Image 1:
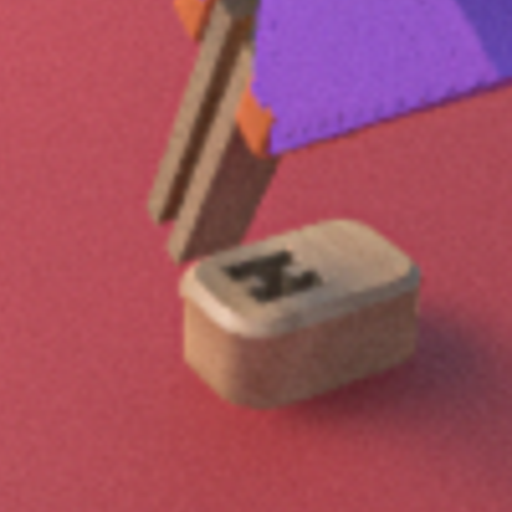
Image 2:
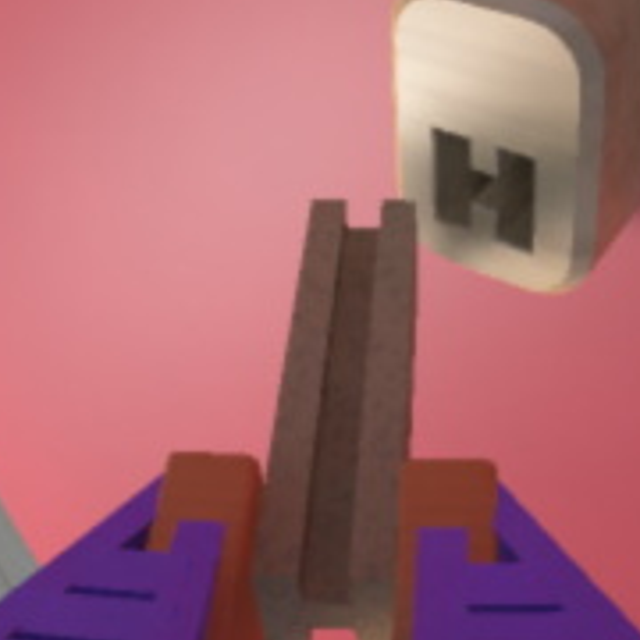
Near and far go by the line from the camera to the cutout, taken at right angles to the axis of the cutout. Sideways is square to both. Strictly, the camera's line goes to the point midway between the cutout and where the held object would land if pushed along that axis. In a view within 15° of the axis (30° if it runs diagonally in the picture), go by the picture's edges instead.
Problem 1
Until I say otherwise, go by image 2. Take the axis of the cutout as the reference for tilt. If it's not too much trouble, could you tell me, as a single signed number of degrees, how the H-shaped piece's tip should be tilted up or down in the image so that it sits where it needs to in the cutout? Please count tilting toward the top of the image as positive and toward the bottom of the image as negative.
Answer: -24.8°

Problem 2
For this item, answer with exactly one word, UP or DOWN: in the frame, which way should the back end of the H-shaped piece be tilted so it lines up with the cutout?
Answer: UP

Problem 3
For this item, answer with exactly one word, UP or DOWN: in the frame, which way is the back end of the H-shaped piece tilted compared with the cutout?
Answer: DOWN

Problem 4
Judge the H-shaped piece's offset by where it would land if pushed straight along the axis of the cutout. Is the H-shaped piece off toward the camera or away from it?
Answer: away

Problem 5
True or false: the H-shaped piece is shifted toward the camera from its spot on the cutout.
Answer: False

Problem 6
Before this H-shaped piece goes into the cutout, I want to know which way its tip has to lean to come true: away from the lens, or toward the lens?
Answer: Toward the lens

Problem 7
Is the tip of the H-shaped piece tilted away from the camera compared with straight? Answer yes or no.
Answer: yes
